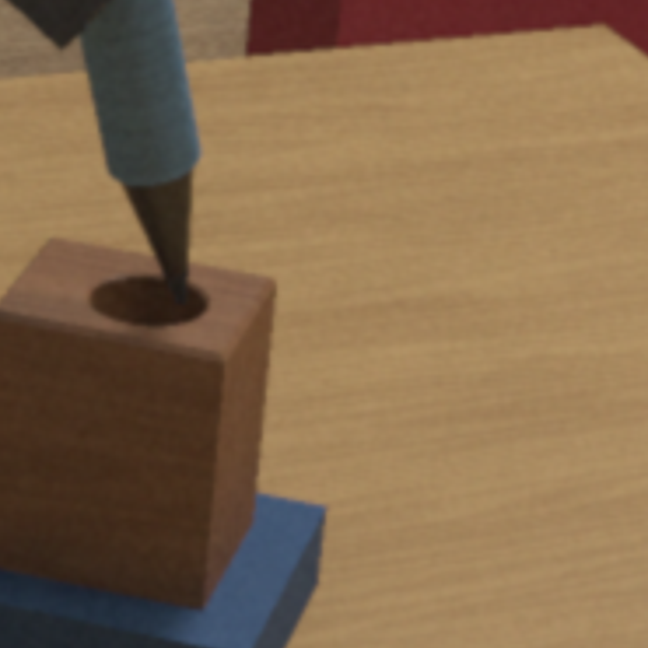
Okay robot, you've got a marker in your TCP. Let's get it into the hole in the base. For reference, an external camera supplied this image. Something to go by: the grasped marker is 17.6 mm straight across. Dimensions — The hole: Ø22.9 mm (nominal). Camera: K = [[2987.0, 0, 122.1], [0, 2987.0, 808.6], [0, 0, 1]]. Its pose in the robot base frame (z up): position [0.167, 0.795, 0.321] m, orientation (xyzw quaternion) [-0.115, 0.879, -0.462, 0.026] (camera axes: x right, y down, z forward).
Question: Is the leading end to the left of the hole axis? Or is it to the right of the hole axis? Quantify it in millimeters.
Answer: right, 6.5 mm

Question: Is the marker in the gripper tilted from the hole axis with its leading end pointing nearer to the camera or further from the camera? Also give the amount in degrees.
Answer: further, 8.4°

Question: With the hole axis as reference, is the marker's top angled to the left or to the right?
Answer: left

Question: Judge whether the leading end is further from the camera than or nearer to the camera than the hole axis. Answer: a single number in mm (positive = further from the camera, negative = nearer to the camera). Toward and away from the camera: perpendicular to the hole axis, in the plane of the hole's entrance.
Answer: -6.9

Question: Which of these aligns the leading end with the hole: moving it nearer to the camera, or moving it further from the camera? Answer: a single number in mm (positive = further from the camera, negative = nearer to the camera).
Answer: 6.9

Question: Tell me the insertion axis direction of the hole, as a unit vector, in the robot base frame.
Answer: [0.00, 0.00, -1.00]

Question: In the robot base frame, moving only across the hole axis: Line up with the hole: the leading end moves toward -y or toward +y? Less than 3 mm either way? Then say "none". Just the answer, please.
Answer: -y

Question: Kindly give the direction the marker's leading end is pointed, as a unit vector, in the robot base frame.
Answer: [-0.20, -0.18, -0.96]

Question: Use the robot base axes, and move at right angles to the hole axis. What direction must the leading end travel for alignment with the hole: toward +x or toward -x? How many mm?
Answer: +x, 7.7 mm

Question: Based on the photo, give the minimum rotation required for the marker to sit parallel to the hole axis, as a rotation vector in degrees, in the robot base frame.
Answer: [11, -12, 0]
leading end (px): (182, 302)
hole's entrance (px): (148, 298)
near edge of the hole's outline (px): (145, 324)
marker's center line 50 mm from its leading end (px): (135, 67)
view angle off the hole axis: 64.9°
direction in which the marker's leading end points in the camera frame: [0.18, 0.72, 0.67]
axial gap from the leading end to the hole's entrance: 2.9 mm
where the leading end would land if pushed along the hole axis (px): (181, 317)
